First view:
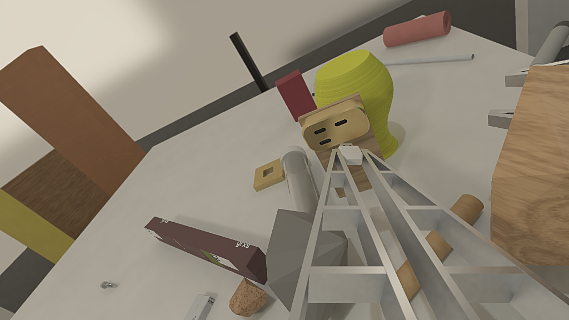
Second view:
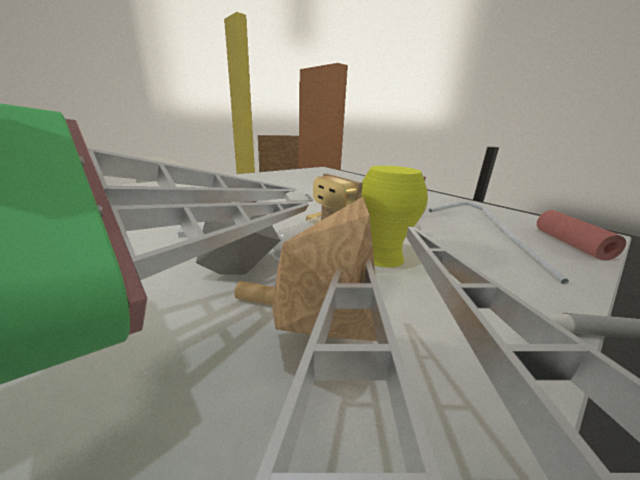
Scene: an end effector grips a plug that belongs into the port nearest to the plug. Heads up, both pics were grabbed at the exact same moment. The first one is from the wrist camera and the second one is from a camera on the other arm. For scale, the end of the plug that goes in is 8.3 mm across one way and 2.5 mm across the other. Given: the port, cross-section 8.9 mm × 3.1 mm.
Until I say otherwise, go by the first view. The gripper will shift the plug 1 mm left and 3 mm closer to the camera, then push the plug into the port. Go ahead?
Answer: No. Swing the plug's rear end 6° left and 9° farther from the camera, pivoting on its tip. Twist it 27° counterclockwise, as seen from its rear end. Then make that move, and guide it straight in.
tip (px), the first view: (346, 145)
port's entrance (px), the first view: (340, 122)
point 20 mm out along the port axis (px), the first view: (343, 138)
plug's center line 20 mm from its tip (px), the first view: (352, 158)
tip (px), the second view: (310, 197)
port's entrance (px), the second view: (332, 190)
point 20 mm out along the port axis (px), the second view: (313, 193)
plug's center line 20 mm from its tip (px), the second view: (291, 198)
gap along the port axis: 24 mm
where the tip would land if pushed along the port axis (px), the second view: (331, 194)
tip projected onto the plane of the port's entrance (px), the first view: (342, 126)
